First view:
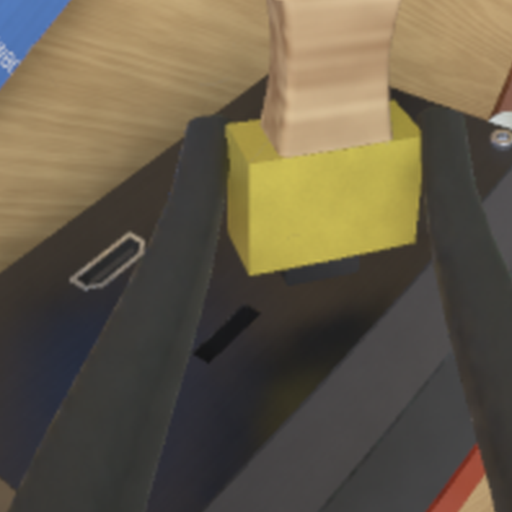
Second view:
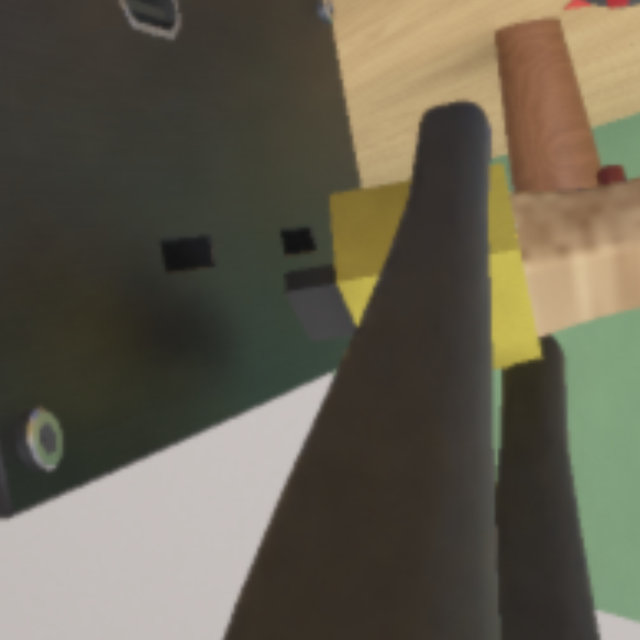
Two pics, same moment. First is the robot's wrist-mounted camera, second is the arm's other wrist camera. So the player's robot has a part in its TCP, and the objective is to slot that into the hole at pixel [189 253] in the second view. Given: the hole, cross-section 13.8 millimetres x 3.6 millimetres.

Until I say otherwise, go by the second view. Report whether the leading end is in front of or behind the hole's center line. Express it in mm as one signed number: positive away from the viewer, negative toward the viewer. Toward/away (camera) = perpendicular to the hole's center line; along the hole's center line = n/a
15.3

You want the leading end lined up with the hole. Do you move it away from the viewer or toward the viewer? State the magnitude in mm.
15.3 mm toward

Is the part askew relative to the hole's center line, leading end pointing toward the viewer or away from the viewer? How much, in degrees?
9° toward

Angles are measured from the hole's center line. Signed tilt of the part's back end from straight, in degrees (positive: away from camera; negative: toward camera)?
+9°

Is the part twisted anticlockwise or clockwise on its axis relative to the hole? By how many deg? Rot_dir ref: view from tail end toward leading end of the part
33° clockwise

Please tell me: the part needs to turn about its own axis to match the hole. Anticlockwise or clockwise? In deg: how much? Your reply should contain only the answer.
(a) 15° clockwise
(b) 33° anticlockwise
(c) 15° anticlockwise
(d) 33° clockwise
b

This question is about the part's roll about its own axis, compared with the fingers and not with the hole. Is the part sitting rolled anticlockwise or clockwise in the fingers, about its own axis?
anticlockwise

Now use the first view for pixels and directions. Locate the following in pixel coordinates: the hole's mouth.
[227, 332]

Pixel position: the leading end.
[319, 274]

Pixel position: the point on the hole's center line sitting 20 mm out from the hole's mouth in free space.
[210, 248]

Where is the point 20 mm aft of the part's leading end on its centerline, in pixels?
[323, 176]

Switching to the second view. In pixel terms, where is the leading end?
[297, 308]

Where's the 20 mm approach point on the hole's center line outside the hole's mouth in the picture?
[354, 222]

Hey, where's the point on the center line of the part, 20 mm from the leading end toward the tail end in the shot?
[456, 280]

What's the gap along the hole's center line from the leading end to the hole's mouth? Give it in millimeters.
6.2 mm

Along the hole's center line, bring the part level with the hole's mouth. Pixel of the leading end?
[252, 315]

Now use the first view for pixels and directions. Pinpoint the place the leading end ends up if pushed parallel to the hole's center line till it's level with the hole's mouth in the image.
[322, 299]

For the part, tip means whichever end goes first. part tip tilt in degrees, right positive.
-7
